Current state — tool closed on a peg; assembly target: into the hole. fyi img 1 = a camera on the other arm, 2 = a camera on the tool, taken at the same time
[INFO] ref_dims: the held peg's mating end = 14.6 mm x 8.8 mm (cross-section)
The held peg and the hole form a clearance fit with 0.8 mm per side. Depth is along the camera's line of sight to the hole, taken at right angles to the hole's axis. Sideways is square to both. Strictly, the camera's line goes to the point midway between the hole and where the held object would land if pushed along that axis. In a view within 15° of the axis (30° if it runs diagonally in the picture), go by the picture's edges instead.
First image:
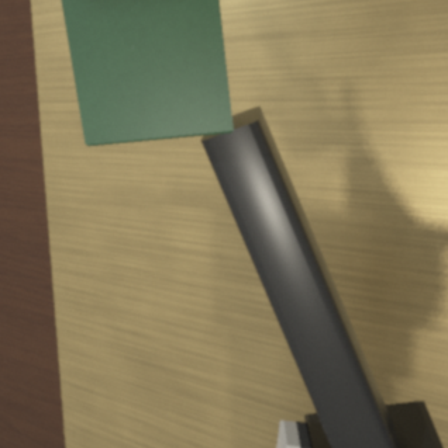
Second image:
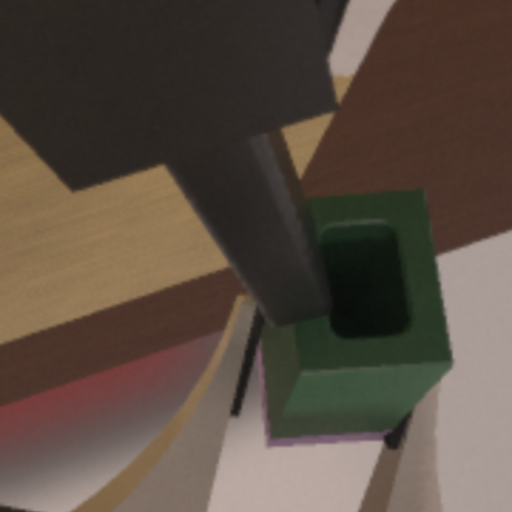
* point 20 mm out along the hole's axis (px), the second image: (399, 208)
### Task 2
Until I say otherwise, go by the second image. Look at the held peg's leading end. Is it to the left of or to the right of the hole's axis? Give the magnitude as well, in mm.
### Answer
9.4 mm left
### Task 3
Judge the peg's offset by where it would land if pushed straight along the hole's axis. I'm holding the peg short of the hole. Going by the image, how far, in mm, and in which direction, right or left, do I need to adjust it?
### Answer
9.4 mm, right
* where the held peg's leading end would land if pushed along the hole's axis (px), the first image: (230, 112)
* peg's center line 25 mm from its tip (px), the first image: (293, 266)
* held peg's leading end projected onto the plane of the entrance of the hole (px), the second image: (288, 275)
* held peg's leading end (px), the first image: (231, 122)
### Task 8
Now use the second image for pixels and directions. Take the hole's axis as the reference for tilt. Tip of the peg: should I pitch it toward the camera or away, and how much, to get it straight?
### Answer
Toward, 10.7°
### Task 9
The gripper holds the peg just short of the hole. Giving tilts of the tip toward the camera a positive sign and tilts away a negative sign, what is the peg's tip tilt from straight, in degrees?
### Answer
-10.7°
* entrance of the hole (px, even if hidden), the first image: (166, 120)
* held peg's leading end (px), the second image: (290, 270)
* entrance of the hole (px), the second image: (364, 278)
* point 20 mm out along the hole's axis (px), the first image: (182, 237)
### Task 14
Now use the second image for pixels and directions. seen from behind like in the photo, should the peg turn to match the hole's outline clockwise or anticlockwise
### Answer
clockwise
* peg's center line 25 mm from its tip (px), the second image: (256, 199)
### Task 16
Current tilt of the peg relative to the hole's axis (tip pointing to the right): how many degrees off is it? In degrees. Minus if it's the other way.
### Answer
12.5
